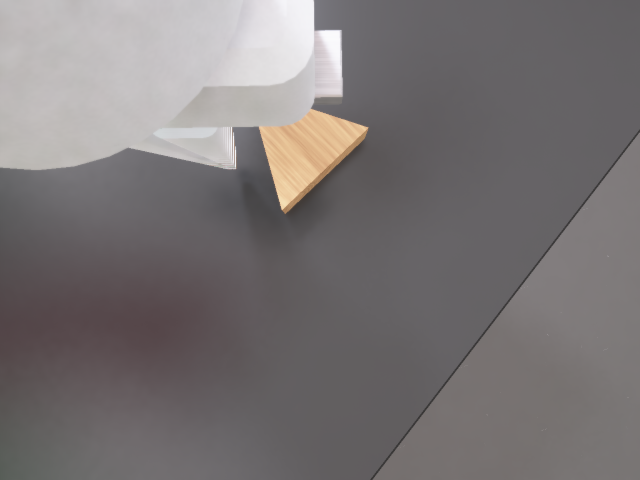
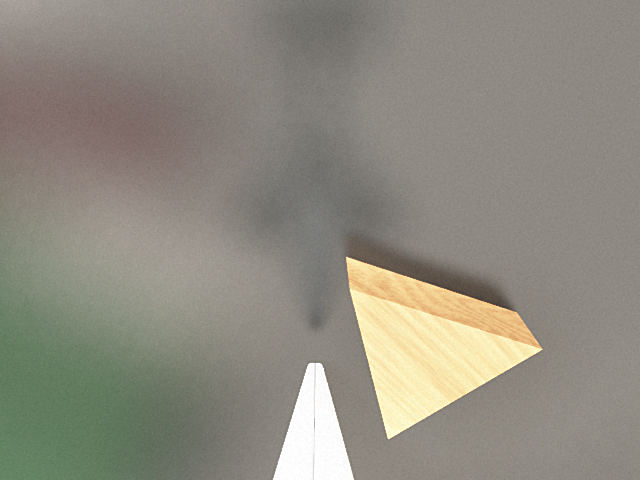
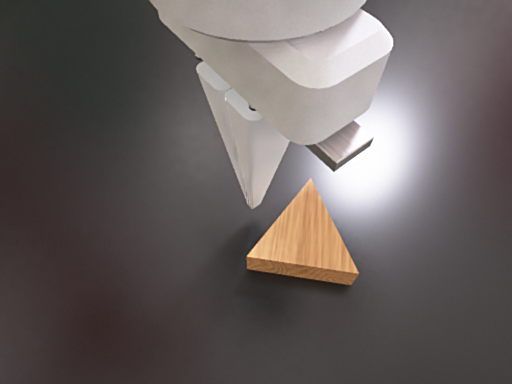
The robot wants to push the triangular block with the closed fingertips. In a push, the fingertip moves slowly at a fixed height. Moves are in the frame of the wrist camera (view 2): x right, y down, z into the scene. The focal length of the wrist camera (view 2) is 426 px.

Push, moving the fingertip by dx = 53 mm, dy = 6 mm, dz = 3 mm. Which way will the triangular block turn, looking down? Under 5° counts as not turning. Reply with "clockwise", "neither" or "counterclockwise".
counterclockwise

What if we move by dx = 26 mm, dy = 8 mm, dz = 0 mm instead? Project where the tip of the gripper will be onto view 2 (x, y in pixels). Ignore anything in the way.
[388, 391]

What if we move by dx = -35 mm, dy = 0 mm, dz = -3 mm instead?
[213, 371]
